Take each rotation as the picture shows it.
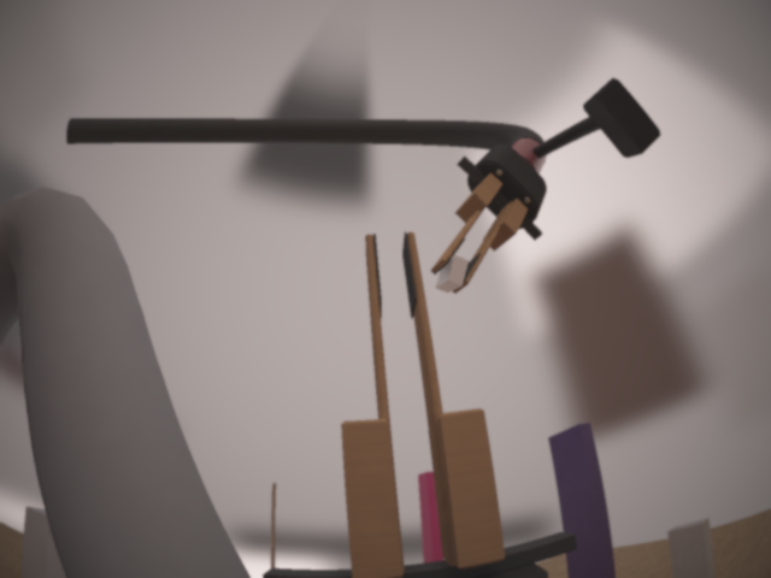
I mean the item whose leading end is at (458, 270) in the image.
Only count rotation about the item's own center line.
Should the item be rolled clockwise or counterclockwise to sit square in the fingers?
clockwise

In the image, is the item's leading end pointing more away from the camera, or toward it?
toward
